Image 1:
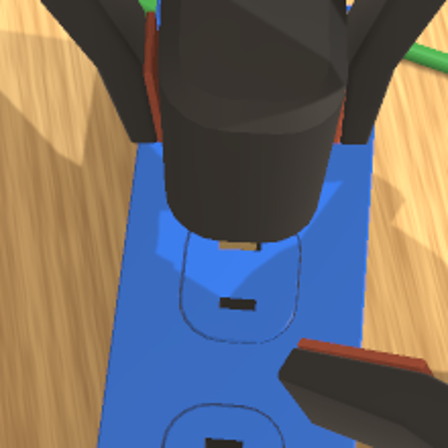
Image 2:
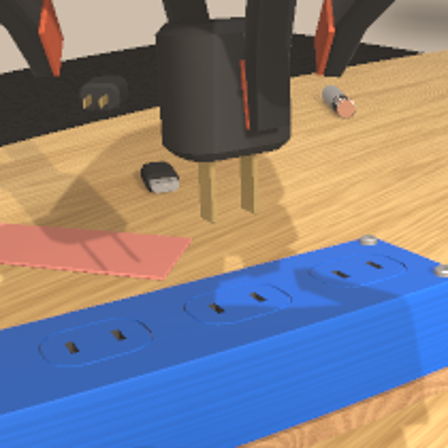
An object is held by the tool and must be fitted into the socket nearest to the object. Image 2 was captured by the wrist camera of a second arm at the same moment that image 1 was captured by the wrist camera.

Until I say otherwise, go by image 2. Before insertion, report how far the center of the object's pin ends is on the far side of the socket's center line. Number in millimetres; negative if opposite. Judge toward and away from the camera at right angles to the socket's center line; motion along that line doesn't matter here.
0

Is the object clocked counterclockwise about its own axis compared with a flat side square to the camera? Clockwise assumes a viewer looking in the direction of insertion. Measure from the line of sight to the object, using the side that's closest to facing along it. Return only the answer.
Yes

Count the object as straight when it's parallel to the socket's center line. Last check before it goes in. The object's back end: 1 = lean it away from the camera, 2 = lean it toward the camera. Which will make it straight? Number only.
1

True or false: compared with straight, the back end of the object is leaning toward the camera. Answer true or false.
true

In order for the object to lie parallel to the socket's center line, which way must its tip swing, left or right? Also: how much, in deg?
Right, 2°

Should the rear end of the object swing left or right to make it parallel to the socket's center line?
Left
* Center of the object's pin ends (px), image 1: (237, 213)
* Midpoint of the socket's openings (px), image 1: (240, 274)
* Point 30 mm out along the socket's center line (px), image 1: (237, 198)
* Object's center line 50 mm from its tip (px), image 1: (254, 10)
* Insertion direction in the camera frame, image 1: [-0.03, 0.27, 0.96]
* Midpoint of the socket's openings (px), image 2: (237, 302)
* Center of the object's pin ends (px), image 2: (230, 216)
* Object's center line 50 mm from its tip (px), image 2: (222, 24)
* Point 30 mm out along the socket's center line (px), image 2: (228, 197)
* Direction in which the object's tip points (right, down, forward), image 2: [0.05, 0.92, 0.40]
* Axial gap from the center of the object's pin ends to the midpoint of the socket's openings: 25 mm
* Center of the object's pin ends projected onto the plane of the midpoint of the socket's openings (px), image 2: (237, 302)
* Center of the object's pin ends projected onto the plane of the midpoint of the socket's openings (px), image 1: (240, 274)
